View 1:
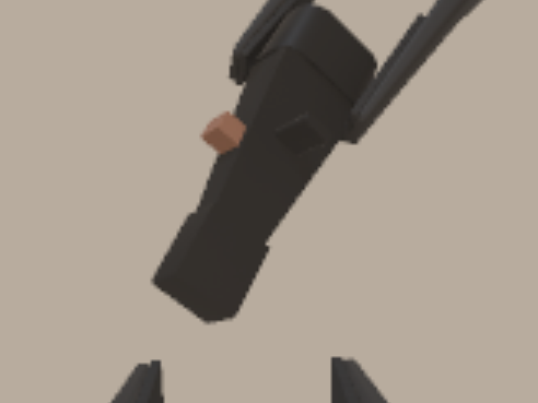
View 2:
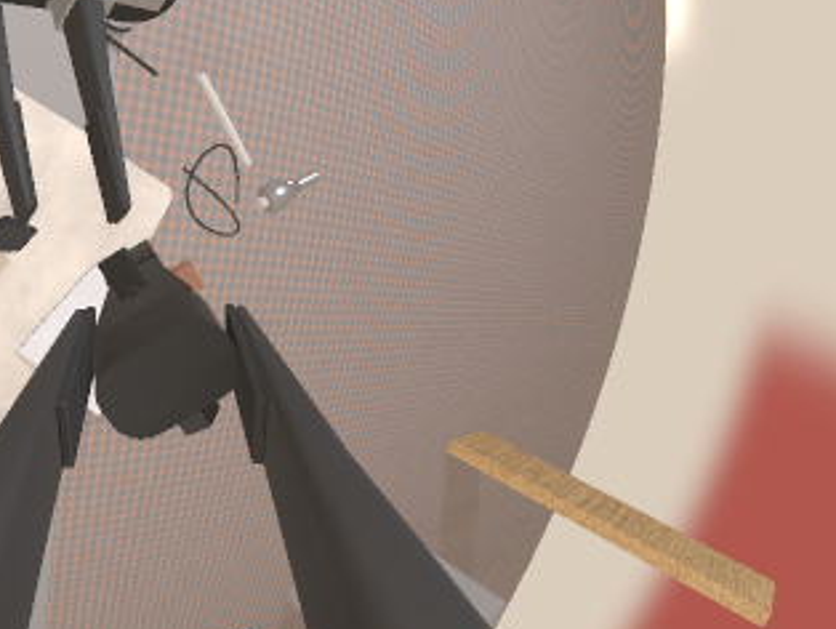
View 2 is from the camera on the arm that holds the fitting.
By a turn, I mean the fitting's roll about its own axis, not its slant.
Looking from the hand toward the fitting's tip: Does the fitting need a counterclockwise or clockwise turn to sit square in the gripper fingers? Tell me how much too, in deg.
Clockwise, 30°
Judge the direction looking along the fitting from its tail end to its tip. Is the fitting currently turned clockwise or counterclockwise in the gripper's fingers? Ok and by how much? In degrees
Counterclockwise, 30°
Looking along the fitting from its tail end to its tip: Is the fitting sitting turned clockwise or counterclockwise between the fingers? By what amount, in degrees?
Counterclockwise, 30°
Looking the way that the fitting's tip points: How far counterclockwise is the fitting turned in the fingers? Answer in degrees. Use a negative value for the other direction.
30
